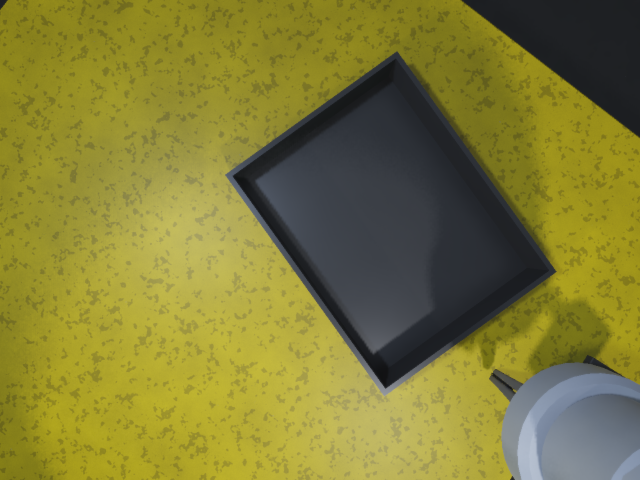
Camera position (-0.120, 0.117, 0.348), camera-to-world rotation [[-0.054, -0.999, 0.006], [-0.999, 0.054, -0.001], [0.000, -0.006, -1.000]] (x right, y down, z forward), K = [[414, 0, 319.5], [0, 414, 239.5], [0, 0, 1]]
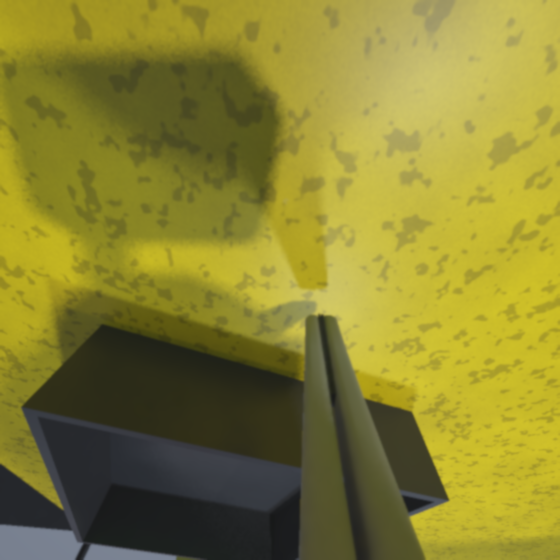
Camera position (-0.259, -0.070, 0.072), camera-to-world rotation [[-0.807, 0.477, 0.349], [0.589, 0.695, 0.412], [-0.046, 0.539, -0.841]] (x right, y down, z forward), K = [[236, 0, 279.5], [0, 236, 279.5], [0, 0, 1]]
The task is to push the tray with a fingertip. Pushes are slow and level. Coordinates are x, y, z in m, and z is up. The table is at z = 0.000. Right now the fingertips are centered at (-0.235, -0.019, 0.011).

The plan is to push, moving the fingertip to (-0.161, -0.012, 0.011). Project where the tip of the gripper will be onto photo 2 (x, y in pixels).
(189, 395)

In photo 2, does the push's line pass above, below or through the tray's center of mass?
Above it

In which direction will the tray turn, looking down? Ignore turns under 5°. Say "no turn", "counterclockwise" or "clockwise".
counterclockwise

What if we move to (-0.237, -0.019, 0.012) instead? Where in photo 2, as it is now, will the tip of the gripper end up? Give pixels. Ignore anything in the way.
(325, 319)
